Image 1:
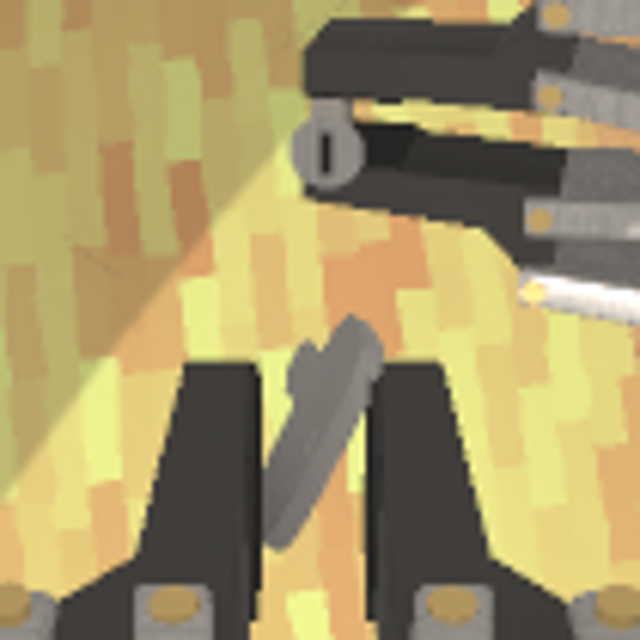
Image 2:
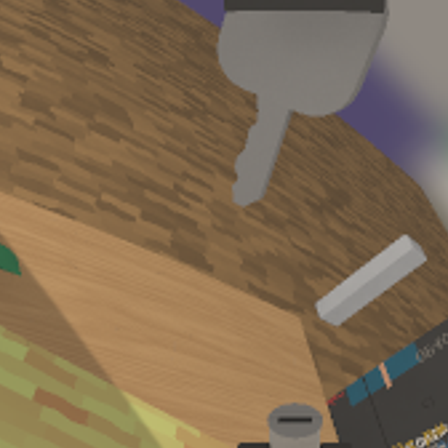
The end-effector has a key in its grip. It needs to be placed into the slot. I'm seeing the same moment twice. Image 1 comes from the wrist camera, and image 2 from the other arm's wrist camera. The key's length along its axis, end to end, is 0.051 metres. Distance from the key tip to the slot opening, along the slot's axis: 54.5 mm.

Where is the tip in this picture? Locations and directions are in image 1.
x=297, y=360

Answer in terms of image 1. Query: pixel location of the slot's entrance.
x=326, y=152

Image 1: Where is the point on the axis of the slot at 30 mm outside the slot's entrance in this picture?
x=314, y=223

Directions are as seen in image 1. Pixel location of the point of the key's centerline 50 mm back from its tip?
x=323, y=463

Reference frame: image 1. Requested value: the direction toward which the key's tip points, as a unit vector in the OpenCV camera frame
[-0.09, -0.26, 0.96]

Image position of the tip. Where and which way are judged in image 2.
x=241, y=203

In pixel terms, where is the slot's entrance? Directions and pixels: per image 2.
x=295, y=420

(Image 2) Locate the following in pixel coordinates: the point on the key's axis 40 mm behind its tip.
x=304, y=12

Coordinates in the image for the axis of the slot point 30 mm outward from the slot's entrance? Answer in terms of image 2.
x=295, y=311

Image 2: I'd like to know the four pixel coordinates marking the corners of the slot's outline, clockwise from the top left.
x=278, y=416, x=312, y=416, x=312, y=423, x=277, y=423

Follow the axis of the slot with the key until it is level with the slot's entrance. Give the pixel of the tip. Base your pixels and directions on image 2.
x=251, y=418

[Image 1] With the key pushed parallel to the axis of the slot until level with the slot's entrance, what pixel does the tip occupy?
x=321, y=207

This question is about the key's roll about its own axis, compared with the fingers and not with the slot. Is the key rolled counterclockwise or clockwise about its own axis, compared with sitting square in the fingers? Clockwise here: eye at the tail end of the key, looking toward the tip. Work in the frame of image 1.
clockwise

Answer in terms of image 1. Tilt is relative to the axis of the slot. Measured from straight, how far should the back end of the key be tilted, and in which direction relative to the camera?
19°, away from the camera

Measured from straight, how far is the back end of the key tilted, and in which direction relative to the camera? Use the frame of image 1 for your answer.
19°, toward the camera

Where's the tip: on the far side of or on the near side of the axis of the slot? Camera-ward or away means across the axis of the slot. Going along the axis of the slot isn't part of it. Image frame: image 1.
far side

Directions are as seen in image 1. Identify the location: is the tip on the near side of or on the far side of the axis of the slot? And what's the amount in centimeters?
far side, 1.08 cm

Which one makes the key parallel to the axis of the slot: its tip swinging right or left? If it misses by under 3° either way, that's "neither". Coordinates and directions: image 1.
right

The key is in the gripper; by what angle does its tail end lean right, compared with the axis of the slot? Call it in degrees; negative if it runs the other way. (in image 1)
5

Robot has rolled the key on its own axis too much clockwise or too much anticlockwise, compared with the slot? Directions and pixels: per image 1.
clockwise

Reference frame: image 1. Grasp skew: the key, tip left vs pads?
yes
